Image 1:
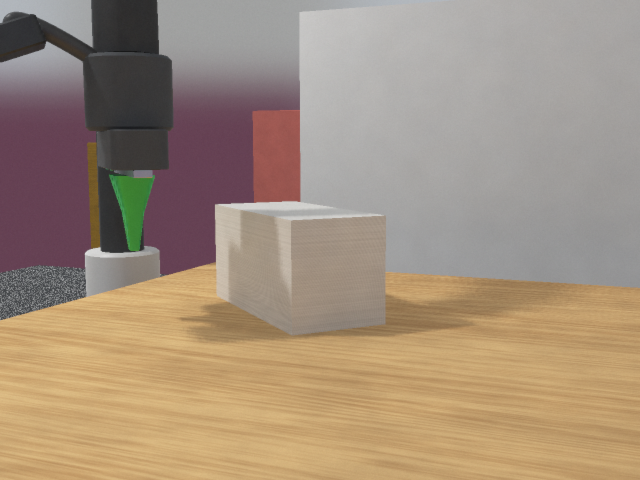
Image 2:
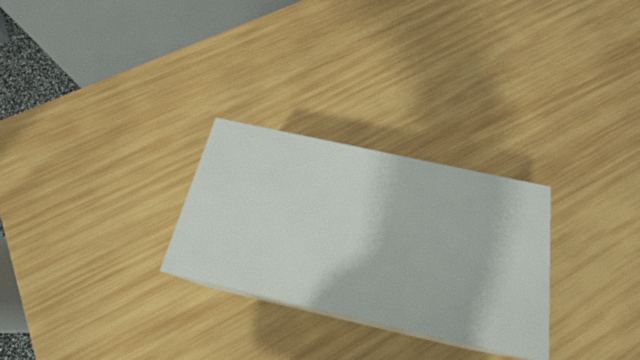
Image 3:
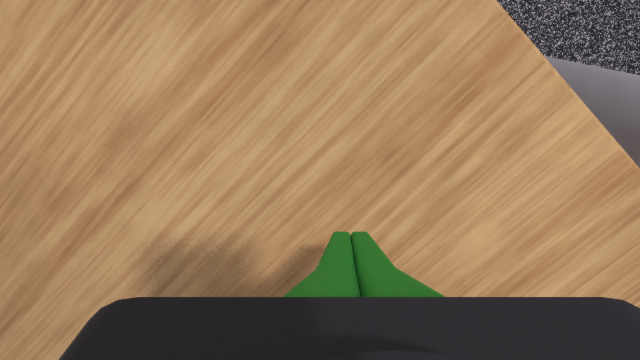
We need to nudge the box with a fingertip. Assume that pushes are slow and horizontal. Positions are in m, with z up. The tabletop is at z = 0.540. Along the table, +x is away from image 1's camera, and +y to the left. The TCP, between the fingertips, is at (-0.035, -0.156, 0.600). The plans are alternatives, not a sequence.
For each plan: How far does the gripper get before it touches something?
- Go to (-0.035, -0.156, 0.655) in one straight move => All the way
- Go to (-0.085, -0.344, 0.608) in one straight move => About 0.118 m
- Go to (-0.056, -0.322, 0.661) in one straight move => All the way
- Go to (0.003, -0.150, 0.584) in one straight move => All the way
